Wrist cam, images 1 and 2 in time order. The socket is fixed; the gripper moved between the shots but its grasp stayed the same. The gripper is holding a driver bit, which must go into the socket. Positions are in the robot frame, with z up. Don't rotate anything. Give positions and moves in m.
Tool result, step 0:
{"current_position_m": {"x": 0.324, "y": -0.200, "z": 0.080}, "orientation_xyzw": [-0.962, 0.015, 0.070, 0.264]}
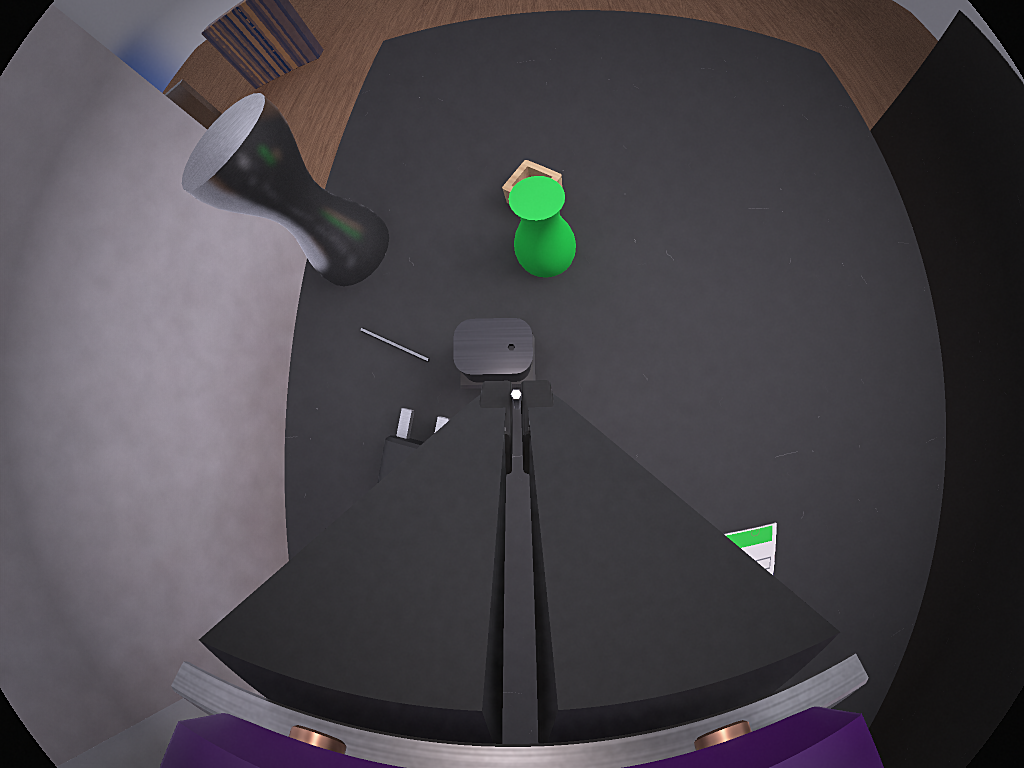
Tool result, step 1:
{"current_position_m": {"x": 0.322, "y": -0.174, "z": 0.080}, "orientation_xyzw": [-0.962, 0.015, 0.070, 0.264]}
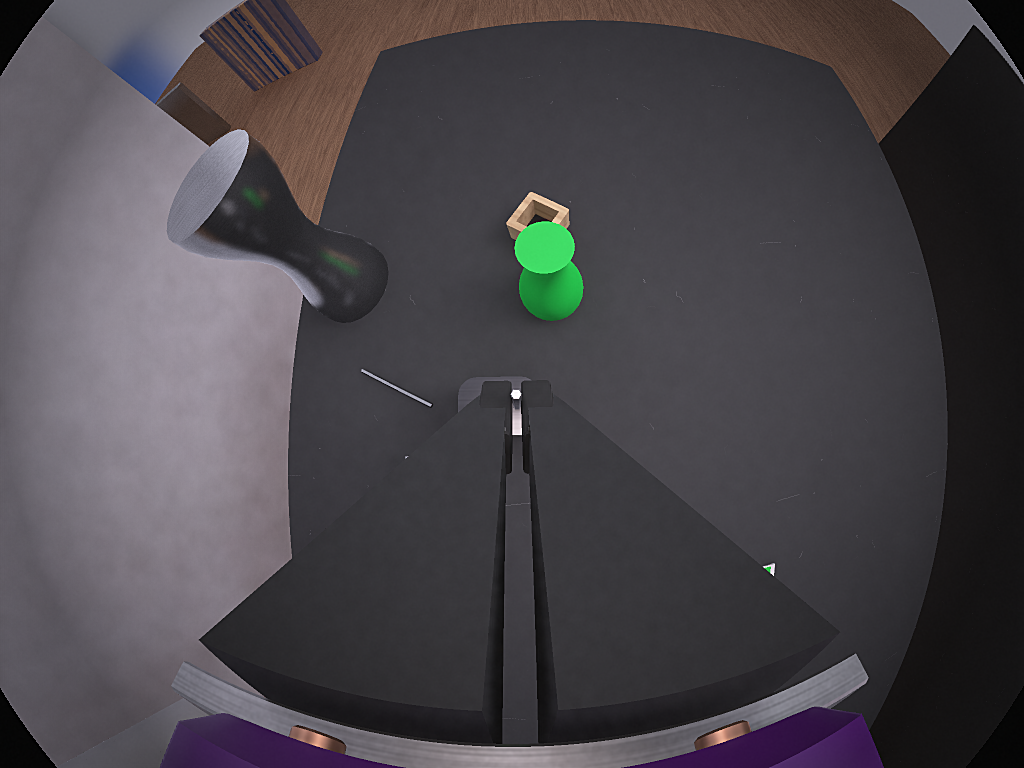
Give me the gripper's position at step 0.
{"x": 0.324, "y": -0.200, "z": 0.080}

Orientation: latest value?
[-0.962, 0.015, 0.070, 0.264]
